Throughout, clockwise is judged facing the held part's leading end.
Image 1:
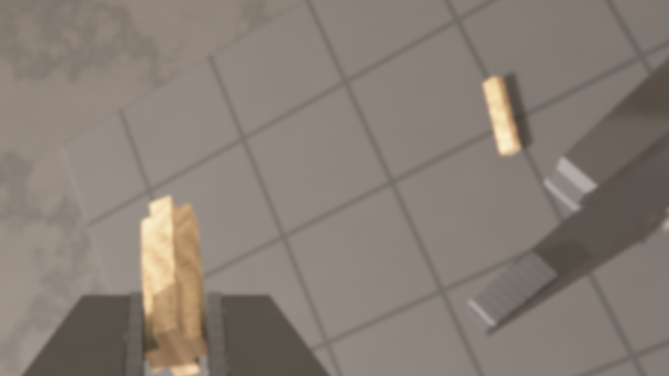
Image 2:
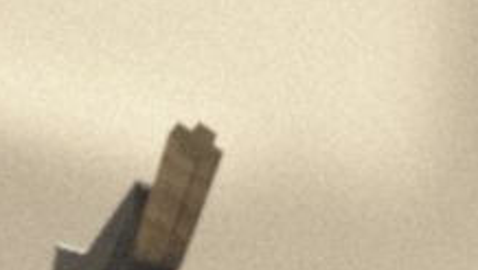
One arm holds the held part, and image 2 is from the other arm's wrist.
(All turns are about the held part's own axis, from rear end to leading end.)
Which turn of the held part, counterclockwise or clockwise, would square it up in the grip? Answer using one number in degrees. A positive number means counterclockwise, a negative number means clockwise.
22
